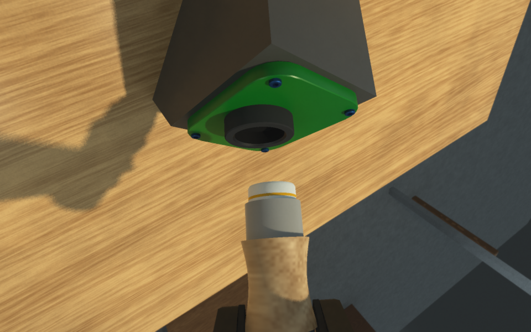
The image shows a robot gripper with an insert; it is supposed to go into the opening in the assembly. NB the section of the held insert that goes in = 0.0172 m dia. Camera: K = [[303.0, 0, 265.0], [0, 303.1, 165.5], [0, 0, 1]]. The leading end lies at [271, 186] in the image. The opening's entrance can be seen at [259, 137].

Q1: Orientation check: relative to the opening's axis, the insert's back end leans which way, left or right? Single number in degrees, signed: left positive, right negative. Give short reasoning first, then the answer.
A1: Leading end at [271, 186]
30 mm back along its center line: [277, 273]
If it were straight, that would be at [277, 273]
The difference has a component of 0.5 px left
At about 2.96 px/mm, that's 0.5 / 2.96 = 0.2 mm
Its back end leans asin(0.2 / 30) = 0° that way
Final answer: 0

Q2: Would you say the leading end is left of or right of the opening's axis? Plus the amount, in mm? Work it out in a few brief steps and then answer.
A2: Leading end at [271, 186], opening at [259, 137]
Gap along the axis ≈ 20.0 mm
Pushed straight in, it lands at [267, 135]
Its miss has a component of 8.1 px right
Scale that way ≈ 2.6 px/mm
Offset = 8.1 / 2.6 = 3.1 mm
Final answer: right, 3.1 mm
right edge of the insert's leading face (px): [293, 185]
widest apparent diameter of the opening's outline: 50 px
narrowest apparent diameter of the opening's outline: 18 px
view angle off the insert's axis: 78 deg
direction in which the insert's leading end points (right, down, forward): [-0.06, -0.96, 0.28]
